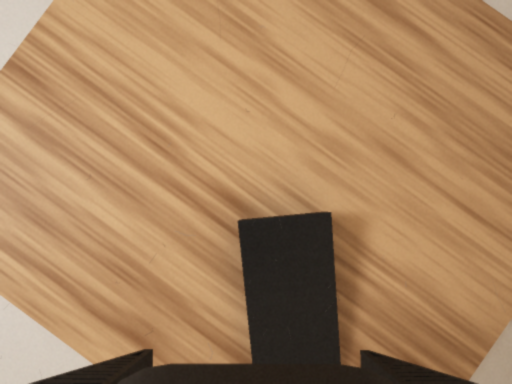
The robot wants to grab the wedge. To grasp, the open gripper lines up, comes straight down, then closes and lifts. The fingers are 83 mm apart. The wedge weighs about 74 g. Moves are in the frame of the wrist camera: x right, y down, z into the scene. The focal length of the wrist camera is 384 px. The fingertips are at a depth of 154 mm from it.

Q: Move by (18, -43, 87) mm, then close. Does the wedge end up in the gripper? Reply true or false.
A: true

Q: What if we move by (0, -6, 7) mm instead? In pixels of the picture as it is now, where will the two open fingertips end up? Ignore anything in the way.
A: (157, 340) and (355, 340)

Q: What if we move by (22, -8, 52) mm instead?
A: (219, 304) and (374, 304)

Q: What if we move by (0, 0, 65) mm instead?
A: (183, 311) and (329, 311)

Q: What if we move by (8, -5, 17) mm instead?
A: (180, 333) and (366, 334)

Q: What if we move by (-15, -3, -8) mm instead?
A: (108, 362) and (326, 363)
